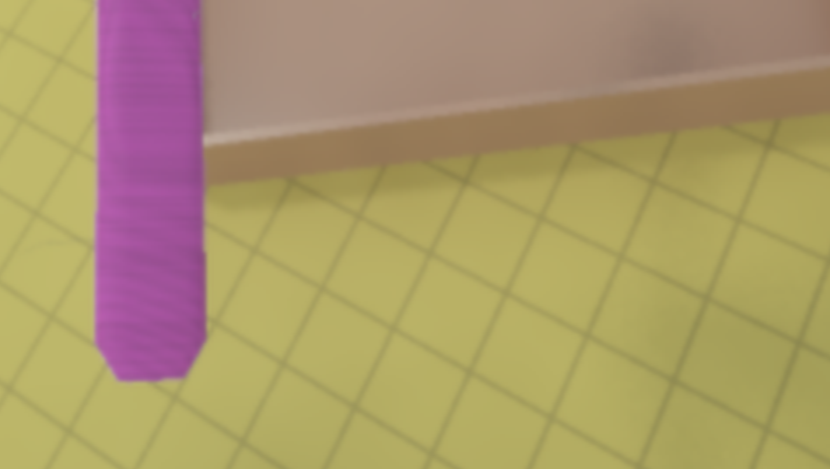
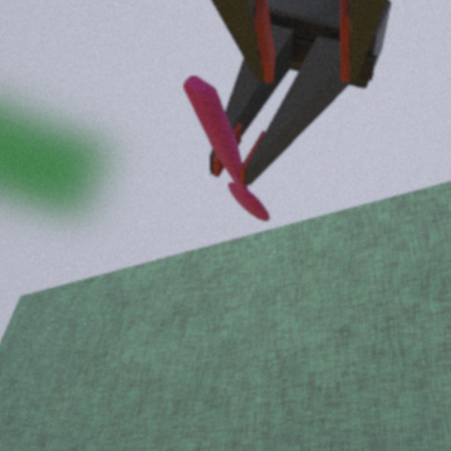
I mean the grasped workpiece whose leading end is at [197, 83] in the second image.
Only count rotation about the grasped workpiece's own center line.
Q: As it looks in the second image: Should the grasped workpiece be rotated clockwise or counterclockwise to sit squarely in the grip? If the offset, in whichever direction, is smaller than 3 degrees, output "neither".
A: Counterclockwise
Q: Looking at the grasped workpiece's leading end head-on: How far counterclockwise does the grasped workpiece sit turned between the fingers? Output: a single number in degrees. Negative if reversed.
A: -18
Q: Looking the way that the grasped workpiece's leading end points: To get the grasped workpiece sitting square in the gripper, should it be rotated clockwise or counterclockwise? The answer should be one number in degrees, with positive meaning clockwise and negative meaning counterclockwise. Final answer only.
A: 18
